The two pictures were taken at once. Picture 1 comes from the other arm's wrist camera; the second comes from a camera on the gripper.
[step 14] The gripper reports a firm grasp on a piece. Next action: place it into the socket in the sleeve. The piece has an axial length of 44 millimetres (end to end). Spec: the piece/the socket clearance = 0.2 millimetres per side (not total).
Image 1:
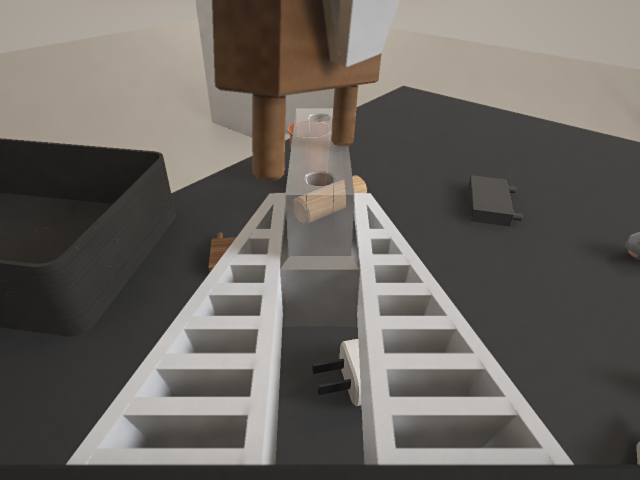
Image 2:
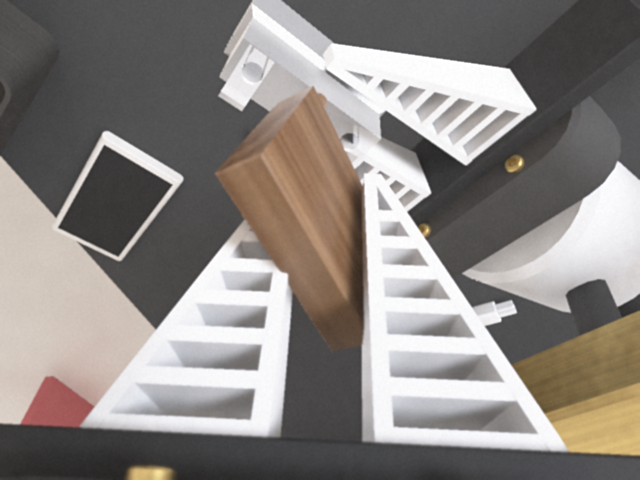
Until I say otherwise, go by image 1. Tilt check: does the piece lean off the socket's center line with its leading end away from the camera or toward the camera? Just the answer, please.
Toward

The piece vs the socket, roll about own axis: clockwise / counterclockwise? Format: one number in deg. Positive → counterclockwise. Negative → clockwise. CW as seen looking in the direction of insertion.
-24

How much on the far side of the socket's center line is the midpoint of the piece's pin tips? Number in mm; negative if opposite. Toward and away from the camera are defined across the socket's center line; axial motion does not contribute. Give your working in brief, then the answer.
Image 1: leading end at [311, 158], socket at [320, 143]
Image 2: leading end at [344, 153], socket at [303, 109]
Let g be the gap along the axis, d the offset away from image 1's camera, and s the offset to the right in image 1
s ≈ -1.5 mm
In image 1 it looks -2.2 mm out along the axis: 0.91 g + 0.41 d = -2.2
In image 2 it looks 11.4 mm across the axis (right is positive): -0.9 d + 0.43 s = 11.4
Solving: g = 3.6 mm, d = -13.4 mm
So: -13.4

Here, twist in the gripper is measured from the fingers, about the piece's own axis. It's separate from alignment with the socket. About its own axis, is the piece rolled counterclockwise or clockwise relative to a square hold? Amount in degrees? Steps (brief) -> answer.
Across its leading end, its midline runs from [299, 156] to [322, 160]
Square in the fingers, that would run from [303, 155] to [318, 161]
So it's rolled about 29° counterclockwise
So: 29° counterclockwise
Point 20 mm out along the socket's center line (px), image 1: [320, 27]
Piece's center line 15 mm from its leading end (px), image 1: [316, 55]
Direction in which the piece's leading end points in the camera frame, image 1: [-0.06, 0.91, 0.40]
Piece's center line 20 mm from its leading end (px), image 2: [329, 194]
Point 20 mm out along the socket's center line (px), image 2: [294, 160]
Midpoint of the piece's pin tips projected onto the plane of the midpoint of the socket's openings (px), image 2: [345, 145]
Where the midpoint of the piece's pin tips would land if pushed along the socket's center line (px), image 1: [311, 178]

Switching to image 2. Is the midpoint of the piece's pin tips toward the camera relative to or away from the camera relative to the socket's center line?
Away

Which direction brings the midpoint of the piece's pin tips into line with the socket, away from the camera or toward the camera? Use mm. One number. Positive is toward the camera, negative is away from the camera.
8.3
